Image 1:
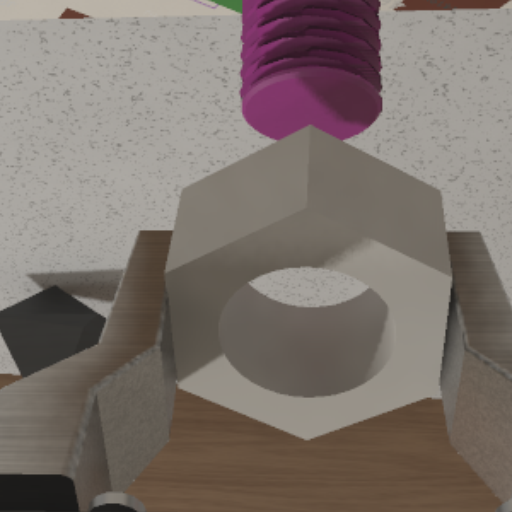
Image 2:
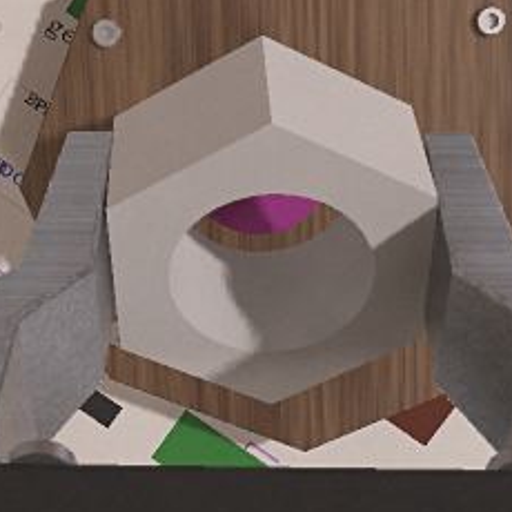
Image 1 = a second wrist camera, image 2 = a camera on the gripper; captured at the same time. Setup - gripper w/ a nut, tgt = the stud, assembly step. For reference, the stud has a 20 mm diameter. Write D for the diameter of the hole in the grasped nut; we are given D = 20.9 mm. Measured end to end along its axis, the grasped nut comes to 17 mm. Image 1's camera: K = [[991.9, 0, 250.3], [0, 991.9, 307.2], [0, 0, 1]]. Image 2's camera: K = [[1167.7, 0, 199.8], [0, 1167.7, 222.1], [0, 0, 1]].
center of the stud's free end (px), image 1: [311, 113]
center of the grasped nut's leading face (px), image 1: [310, 247]
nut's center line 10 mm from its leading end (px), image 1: [308, 297]
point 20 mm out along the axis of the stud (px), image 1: [311, 247]
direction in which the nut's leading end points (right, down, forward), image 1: [0.07, -0.66, 0.75]
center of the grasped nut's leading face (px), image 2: [262, 179]
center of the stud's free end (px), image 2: [258, 162]
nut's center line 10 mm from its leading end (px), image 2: [267, 234]
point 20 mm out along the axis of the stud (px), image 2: [260, 178]
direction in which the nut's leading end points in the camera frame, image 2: [-0.01, -0.61, 0.79]
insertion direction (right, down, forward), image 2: [0.03, -0.14, 0.99]
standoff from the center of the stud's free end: 19.9 mm
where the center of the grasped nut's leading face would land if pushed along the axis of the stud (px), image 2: [259, 163]
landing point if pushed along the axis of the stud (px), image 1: [309, 112]
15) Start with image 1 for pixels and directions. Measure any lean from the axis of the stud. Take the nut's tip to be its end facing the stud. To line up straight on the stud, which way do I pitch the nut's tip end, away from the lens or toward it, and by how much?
Toward the lens, 29.3°
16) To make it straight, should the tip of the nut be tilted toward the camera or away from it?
The tip should be tilted 29.3° toward the camera.
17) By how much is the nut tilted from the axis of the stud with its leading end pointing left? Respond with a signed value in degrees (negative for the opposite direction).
-1.5
